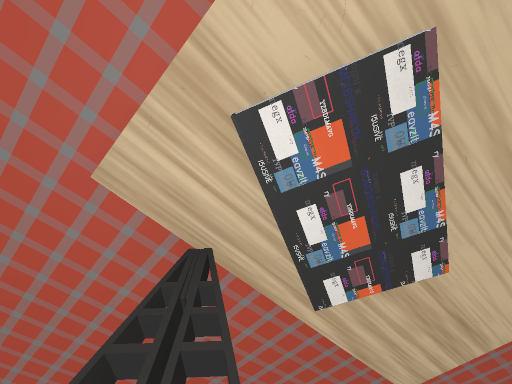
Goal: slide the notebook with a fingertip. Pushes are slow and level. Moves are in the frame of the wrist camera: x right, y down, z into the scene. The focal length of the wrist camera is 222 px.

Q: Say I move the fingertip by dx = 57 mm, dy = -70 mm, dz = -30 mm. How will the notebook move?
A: It slides, and turns clockwise by about 30° (seen from above).

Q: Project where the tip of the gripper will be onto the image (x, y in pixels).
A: (312, 119)

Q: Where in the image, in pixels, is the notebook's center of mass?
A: (354, 203)

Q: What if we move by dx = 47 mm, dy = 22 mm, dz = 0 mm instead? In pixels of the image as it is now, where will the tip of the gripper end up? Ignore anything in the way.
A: (282, 293)

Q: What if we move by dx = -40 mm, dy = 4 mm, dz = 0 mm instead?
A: (132, 262)
